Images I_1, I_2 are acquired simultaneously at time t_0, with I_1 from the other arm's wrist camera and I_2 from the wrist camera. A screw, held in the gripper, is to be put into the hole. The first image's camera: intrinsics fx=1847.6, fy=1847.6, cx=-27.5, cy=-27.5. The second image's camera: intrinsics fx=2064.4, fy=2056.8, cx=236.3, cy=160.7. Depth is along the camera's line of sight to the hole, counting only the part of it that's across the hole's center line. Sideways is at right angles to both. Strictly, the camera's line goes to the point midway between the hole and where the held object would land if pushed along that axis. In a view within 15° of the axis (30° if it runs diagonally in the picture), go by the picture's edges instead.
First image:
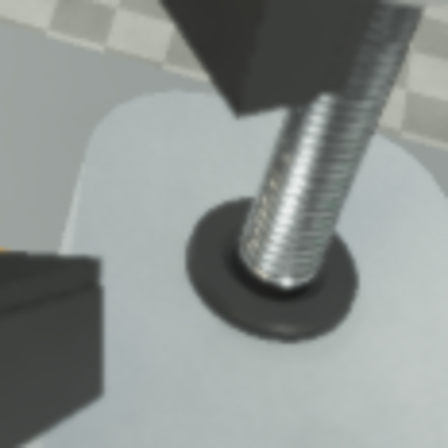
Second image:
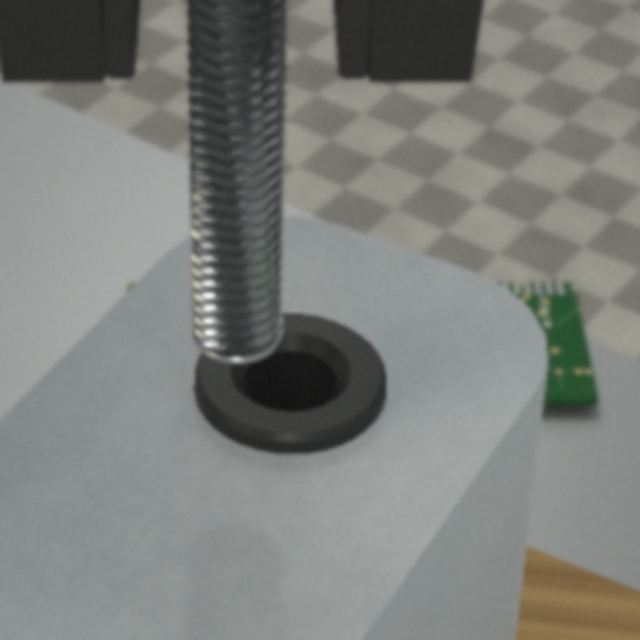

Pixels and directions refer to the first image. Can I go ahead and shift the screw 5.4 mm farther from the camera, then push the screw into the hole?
Yes. It's already straight, so go ahead.
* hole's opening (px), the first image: [274, 259]
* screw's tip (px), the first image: [279, 254]
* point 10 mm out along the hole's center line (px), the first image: [308, 171]
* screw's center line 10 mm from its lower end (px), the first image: [315, 159]
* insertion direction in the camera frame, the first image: [-0.13, 0.74, 0.66]
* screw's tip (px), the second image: [236, 335]
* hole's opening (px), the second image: [290, 370]
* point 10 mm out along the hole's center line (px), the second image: [292, 256]
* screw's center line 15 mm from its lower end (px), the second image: [236, 147]
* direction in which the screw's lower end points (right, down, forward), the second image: [0.00, 0.81, 0.58]
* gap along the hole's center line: 6.6 mm
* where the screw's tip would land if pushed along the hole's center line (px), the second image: [236, 410]
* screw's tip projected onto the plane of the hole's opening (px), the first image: [257, 311]
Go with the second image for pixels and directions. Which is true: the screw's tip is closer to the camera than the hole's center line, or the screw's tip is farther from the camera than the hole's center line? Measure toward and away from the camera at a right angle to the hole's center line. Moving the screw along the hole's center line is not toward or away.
closer
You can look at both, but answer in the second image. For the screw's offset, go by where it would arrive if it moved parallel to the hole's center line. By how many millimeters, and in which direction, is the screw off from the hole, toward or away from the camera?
4.0 mm toward the camera
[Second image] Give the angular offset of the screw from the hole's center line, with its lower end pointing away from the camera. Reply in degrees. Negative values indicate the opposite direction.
0
